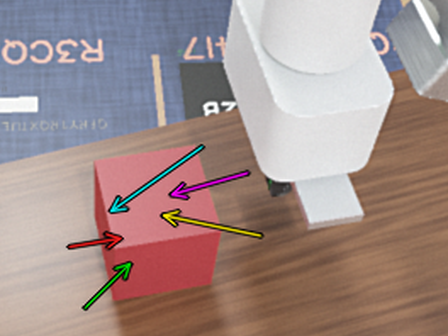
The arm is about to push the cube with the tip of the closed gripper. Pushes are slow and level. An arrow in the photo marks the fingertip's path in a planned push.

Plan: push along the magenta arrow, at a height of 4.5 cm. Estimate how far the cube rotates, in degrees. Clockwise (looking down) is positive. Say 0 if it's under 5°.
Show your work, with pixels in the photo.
The push goes from [247, 173] to [172, 194].
In the photo, it goes mostly left.
The center of mass is at [153, 223]. Projected to the push's height, it's at [155, 199].
The push's line passes through the center of mass.
Pushing left, through the center of mass, slides it with almost no turn.
Answer: 0
